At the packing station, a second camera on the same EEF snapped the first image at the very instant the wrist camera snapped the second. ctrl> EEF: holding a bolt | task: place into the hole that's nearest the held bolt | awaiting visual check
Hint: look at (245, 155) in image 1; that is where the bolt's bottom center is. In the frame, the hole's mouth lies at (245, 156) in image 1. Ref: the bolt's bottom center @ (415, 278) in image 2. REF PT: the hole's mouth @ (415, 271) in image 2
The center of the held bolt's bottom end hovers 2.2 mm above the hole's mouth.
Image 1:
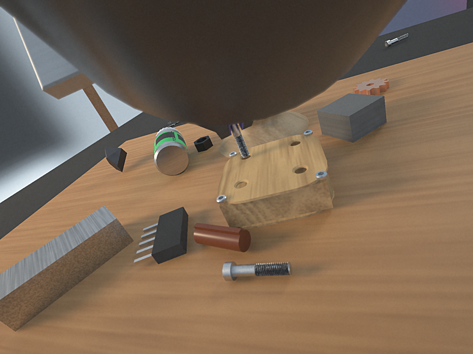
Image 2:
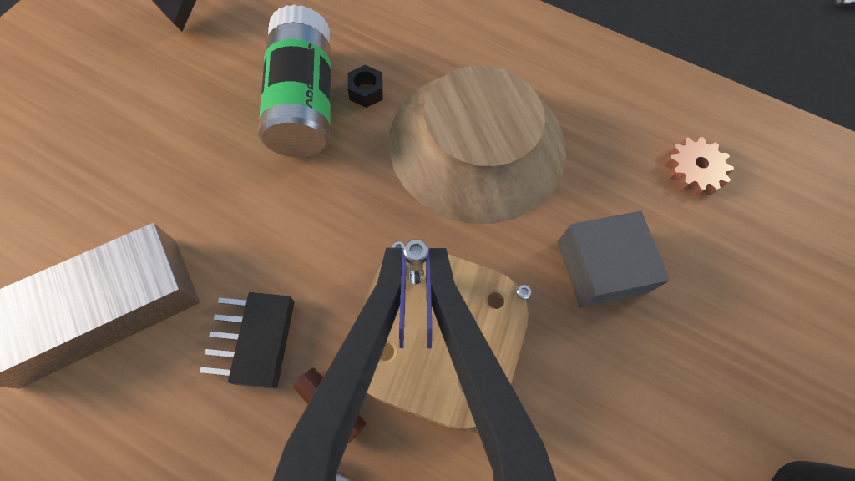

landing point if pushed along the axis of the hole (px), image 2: (415, 279)
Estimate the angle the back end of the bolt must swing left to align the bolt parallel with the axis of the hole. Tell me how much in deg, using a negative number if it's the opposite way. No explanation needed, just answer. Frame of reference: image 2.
-1
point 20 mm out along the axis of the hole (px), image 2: (416, 256)
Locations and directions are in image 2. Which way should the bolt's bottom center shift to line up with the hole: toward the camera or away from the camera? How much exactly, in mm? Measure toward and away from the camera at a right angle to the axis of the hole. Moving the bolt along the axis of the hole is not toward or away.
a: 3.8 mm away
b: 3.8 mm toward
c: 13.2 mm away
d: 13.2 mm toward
a
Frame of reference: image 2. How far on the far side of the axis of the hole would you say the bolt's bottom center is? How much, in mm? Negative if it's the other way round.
-3.8
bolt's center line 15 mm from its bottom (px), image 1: (238, 137)
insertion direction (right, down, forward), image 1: [0.35, 0.81, 0.47]
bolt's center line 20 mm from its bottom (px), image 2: (416, 262)
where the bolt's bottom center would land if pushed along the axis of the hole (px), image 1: (246, 158)
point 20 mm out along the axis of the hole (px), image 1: (236, 132)
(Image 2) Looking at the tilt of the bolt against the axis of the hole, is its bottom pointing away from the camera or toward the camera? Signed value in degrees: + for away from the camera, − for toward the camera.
-1
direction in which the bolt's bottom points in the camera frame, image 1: [0.37, 0.81, 0.45]
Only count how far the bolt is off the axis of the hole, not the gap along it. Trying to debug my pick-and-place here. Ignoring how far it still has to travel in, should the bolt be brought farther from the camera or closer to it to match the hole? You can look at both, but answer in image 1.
Farther
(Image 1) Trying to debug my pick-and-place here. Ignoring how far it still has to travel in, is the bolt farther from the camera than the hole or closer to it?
Closer
